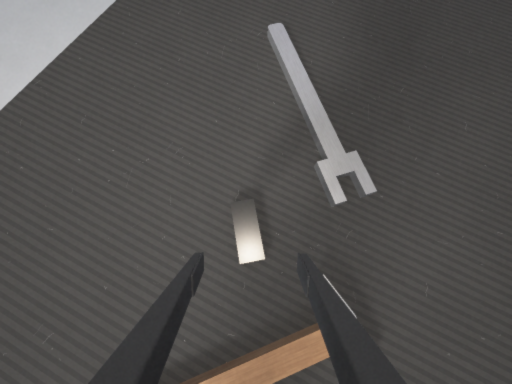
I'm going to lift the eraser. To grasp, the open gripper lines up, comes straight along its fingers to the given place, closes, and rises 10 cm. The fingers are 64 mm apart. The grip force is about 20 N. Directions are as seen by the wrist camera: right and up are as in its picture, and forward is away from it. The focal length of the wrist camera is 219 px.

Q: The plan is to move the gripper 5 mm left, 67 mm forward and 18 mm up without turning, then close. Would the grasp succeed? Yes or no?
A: Yes

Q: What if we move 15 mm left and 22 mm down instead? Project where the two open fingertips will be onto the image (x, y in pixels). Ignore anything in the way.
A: (182, 293) and (275, 293)
